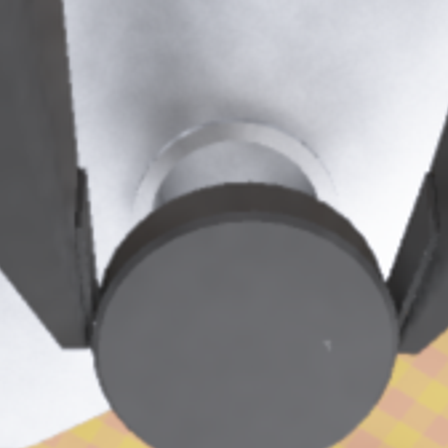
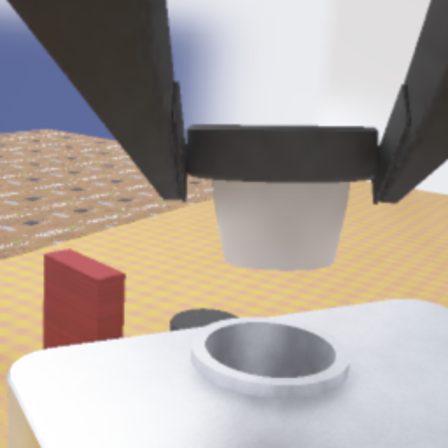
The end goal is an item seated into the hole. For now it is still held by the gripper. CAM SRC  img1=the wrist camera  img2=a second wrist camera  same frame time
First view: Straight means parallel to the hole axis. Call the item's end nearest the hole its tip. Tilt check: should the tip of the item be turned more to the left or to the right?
right
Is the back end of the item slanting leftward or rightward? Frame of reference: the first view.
It slants rightward.
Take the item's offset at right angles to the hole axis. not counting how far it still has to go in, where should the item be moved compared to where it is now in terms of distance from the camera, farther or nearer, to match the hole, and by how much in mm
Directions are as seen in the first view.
farther, 2.9 mm
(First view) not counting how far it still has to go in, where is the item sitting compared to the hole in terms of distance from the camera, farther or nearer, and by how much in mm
nearer, 2.9 mm
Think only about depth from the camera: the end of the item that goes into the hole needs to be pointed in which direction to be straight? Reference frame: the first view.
Away from the camera
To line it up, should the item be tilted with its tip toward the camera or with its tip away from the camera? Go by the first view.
Tilt it 8° with its tip away from the camera.
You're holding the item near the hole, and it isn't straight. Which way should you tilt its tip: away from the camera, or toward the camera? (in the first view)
away
